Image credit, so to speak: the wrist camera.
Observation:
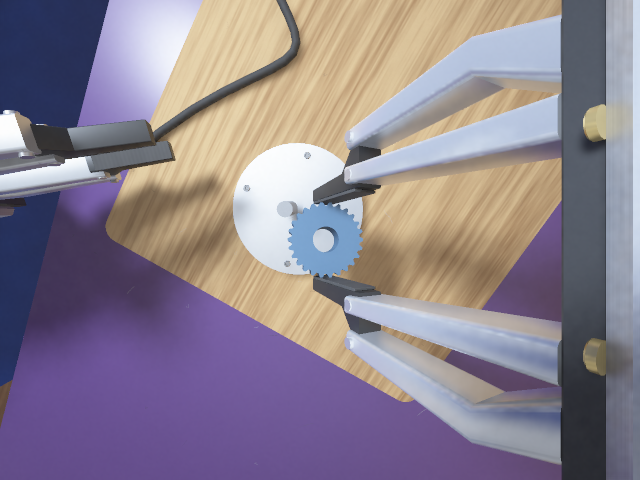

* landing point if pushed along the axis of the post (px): (323, 236)
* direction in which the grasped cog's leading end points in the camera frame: [-0.10, 0.04, 0.99]
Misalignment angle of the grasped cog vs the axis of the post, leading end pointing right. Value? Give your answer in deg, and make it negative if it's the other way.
-8
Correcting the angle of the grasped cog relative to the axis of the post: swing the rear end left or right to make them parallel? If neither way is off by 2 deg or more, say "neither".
left
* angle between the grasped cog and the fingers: 19 deg
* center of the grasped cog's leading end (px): (322, 240)
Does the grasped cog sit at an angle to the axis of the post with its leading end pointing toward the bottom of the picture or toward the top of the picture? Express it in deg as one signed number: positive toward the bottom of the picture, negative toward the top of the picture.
+11
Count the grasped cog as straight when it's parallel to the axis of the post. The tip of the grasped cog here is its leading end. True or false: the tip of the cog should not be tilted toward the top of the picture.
False
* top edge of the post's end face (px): (284, 201)
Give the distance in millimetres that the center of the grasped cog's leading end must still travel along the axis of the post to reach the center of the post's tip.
Can't tell exactly from nearly end-on: roughly 15 to 33 mm. A look from the side would help.
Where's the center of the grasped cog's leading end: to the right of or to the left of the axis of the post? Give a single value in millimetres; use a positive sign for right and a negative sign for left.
+25
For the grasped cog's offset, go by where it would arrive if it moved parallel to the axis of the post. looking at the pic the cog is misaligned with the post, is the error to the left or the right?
to the right
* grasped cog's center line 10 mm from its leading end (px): (324, 239)
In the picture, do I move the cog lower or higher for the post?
Move it higher in the picture.
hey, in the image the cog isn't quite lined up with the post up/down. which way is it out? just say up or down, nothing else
down
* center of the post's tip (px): (284, 209)
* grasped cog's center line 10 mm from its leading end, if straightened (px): (321, 243)
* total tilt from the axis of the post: 14 deg
